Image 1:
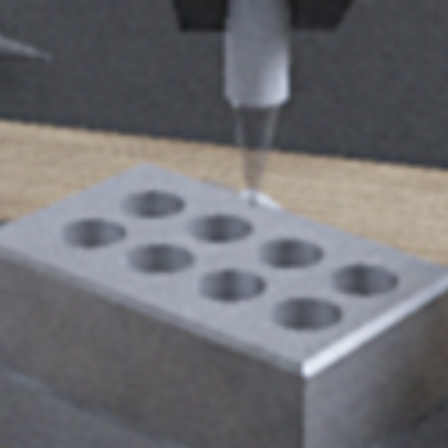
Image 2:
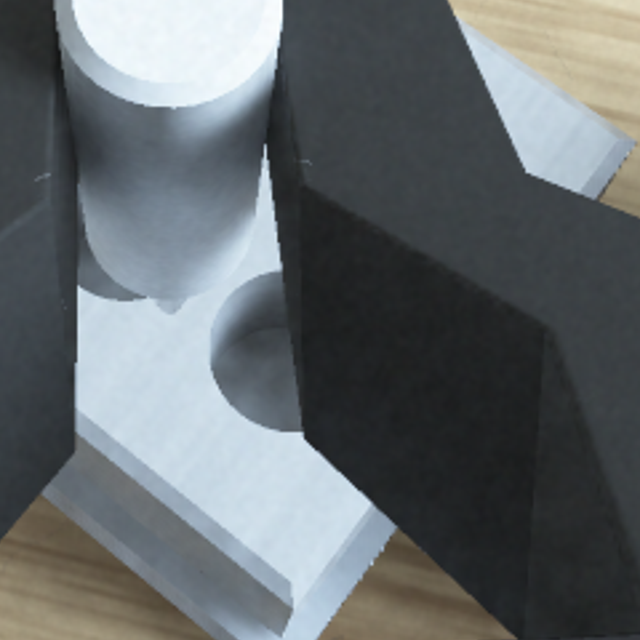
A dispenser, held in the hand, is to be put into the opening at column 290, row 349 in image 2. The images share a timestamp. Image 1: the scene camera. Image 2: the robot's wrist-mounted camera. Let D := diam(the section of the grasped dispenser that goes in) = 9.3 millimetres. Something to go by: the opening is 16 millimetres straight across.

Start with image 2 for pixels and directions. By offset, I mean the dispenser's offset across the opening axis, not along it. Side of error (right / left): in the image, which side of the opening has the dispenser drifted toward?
Left
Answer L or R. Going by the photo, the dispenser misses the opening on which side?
L
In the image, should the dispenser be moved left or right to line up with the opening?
Right
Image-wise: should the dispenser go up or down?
Up
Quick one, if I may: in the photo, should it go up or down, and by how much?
Up, 2.2 mm
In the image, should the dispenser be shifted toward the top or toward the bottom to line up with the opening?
Toward the top
